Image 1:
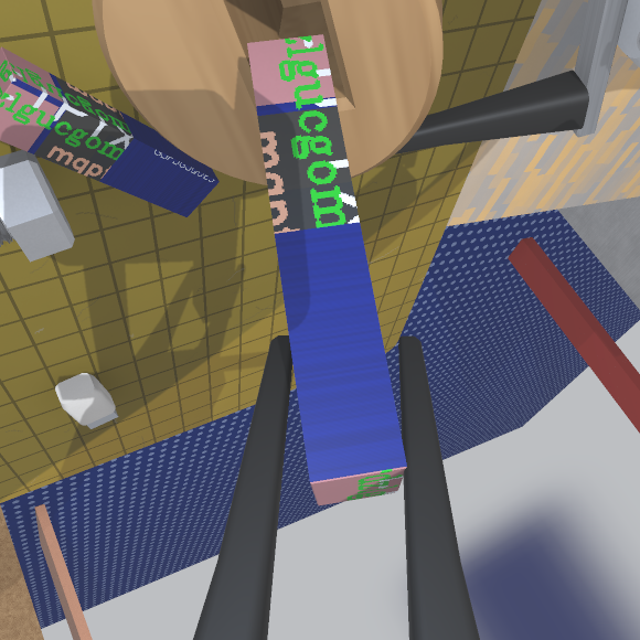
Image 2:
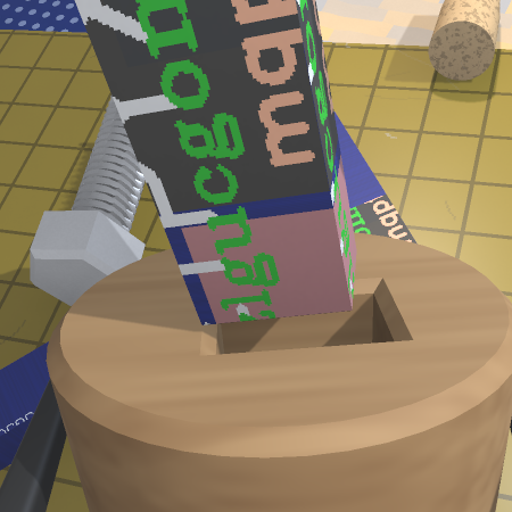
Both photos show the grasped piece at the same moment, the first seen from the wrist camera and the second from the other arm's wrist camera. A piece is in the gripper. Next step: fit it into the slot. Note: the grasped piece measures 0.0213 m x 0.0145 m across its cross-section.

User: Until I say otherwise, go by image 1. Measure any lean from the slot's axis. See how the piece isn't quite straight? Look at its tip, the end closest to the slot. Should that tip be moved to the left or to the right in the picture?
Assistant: Right

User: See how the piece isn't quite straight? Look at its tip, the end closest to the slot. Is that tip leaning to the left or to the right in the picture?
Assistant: Left

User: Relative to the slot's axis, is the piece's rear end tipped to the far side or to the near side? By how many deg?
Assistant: far side, 5°

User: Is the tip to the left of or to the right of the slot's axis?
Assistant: right

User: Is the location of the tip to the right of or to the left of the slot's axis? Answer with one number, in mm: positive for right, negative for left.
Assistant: 1.3

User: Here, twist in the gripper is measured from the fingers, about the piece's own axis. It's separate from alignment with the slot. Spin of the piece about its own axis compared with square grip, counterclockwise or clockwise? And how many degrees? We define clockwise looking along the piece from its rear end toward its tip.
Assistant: clockwise, 1°

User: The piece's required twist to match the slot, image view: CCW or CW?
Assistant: CCW

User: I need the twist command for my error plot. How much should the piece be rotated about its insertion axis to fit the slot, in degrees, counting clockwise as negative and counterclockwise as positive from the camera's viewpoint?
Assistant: 12°

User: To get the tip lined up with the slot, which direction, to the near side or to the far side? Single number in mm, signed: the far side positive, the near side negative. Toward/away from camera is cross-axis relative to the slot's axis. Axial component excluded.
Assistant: -2.3
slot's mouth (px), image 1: (287, 57)
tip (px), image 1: (290, 82)
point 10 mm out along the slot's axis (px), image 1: (282, 90)
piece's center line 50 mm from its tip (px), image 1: (326, 298)
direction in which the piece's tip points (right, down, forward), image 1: [-0.17, -0.93, 0.31]
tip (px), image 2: (281, 287)
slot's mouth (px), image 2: (300, 312)
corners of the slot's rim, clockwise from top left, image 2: (217, 293), (373, 282), (397, 334), (214, 348)
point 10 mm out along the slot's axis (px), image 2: (298, 247)
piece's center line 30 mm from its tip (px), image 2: (223, 70)
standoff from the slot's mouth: 4.2 mm
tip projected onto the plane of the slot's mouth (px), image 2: (283, 314)
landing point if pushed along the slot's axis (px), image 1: (292, 68)

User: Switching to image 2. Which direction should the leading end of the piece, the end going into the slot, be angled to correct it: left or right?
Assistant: left

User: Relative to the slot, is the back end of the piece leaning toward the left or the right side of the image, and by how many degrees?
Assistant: Toward the left side, 10 degrees
